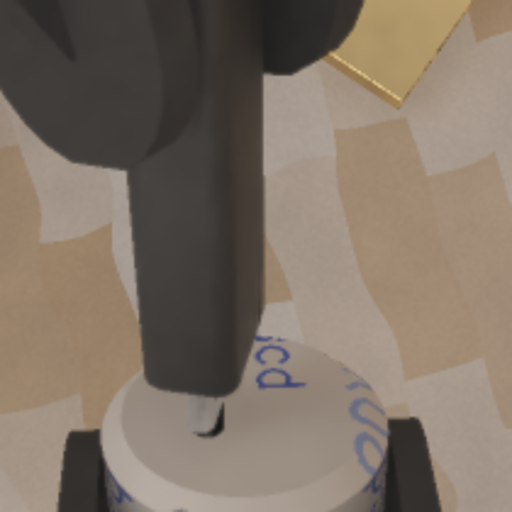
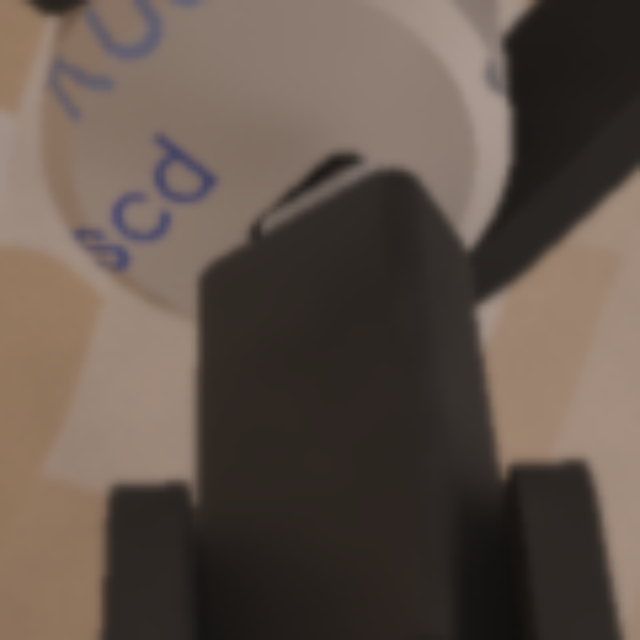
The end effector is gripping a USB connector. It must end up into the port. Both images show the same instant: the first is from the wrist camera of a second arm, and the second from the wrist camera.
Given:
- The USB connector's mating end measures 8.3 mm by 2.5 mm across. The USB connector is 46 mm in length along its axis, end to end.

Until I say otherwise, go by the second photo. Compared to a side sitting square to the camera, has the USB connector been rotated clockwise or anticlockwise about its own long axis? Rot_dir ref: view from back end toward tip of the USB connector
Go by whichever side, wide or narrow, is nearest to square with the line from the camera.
Anticlockwise
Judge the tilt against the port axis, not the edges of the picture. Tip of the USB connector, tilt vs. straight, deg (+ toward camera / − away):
-3°
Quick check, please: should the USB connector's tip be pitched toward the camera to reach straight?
Yes
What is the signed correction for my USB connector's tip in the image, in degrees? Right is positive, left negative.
2°
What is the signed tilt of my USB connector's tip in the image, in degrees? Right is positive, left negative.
-2°
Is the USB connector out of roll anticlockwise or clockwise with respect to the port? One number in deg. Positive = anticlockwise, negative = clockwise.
-14
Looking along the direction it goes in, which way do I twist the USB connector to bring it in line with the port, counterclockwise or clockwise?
Twist it 14° counterclockwise.
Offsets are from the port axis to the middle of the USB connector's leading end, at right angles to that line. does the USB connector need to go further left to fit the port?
yes
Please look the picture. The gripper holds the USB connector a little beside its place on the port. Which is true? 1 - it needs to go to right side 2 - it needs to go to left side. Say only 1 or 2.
2
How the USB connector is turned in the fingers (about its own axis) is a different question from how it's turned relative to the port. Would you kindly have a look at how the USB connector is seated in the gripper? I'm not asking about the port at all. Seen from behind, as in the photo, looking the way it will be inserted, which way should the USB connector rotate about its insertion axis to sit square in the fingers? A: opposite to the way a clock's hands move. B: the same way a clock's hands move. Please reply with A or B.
B
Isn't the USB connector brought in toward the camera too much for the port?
Yes
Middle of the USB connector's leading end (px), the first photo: (209, 402)
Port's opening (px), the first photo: (207, 406)
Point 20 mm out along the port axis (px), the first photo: (198, 224)
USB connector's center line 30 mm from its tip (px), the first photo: (196, 116)
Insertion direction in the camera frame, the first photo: [0.01, 0.80, 0.60]
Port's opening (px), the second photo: (309, 205)
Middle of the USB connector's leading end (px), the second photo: (328, 202)
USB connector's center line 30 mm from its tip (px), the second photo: (349, 520)
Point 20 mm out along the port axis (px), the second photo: (305, 416)
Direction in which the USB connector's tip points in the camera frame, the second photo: [-0.05, -0.52, 0.86]
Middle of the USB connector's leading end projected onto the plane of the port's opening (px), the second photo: (328, 184)
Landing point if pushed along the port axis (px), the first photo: (209, 418)
